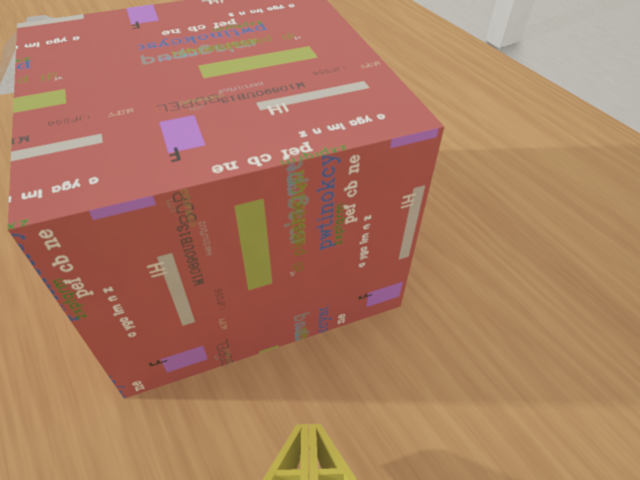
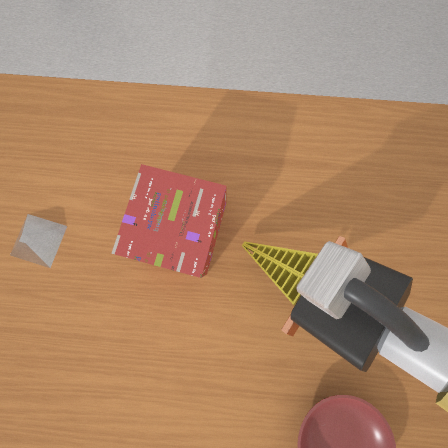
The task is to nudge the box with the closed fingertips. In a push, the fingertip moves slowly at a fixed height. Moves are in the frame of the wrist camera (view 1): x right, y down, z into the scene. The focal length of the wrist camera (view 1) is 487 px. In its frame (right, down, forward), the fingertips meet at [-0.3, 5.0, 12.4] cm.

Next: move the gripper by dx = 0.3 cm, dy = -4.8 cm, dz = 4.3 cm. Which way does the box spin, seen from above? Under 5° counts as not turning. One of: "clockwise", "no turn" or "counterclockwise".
counterclockwise
